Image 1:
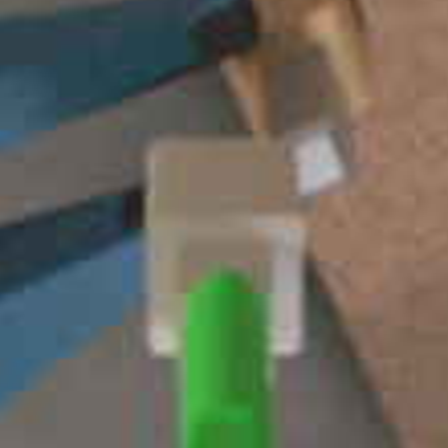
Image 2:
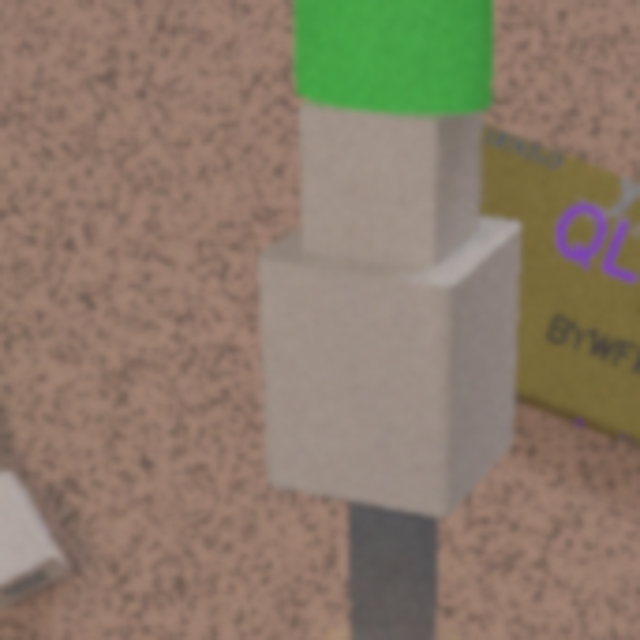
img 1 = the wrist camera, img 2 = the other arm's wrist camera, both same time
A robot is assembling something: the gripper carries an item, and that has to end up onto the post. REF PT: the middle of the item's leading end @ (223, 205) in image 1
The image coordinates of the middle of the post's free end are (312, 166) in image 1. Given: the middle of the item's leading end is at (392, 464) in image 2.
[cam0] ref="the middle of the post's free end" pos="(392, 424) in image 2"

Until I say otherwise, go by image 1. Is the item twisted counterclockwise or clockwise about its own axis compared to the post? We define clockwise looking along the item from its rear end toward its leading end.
clockwise

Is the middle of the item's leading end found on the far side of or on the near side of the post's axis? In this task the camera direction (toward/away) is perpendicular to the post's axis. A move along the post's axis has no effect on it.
far side

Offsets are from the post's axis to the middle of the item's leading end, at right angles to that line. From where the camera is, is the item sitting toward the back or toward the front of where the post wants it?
back

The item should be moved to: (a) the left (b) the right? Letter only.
b

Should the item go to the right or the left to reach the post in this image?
The right

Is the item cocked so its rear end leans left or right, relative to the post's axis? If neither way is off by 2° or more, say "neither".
neither
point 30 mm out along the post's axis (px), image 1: (324, 306)
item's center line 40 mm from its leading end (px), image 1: (226, 406)
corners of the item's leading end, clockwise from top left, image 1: (149, 138), (296, 136), (295, 269), (154, 270)
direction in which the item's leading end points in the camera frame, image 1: [0.00, -0.63, 0.78]
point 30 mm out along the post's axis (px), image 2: (392, 47)
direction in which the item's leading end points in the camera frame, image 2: [0.00, 0.84, 0.55]
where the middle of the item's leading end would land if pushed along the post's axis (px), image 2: (392, 476)
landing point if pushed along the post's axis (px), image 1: (223, 200)
